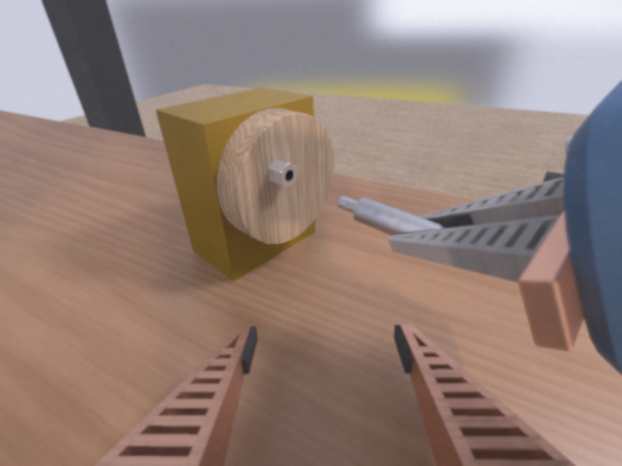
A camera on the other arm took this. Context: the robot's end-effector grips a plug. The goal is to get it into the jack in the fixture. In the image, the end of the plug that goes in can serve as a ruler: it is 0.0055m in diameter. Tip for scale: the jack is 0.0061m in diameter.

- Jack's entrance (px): x=289, y=175
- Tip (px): x=340, y=201
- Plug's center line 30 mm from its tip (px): x=400, y=224
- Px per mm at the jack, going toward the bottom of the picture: 2.0
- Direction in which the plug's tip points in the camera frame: [-0.72, -0.37, 0.59]
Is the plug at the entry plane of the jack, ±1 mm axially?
No
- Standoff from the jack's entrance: 34 mm
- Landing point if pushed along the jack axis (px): x=287, y=180
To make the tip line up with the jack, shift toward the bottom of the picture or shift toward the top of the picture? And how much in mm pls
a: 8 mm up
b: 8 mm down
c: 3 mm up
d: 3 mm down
c
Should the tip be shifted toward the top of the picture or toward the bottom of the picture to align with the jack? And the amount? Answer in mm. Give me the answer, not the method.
Up, 3 mm
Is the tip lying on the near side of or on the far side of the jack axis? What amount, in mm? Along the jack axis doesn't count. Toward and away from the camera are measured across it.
0 mm
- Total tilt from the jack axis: 0 degrees
